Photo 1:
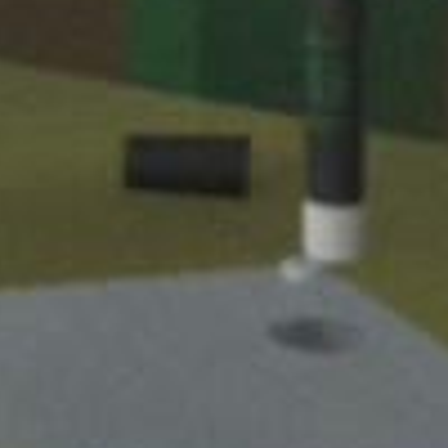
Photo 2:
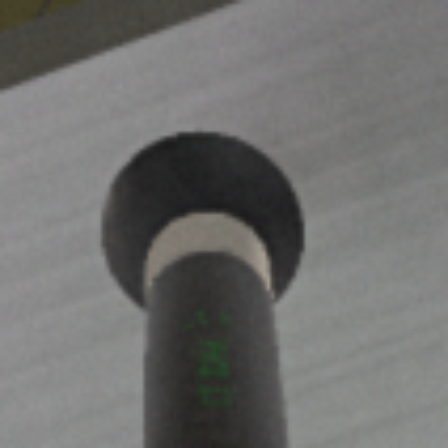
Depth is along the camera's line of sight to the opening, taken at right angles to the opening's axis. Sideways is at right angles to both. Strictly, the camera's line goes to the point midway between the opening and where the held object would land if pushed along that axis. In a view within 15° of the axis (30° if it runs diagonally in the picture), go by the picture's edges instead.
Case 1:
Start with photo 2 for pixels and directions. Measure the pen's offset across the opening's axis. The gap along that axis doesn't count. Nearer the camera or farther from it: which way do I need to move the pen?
Farther from it.
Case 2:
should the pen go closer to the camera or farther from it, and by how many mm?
farther from the camera, 1.7 mm
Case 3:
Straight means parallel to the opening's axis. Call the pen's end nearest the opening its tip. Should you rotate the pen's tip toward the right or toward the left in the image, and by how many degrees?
Toward the right, 8°
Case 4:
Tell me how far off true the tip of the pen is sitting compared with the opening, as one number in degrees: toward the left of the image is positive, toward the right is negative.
8°
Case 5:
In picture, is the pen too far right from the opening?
Yes
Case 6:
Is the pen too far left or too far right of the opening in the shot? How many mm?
Right, 1.3 mm
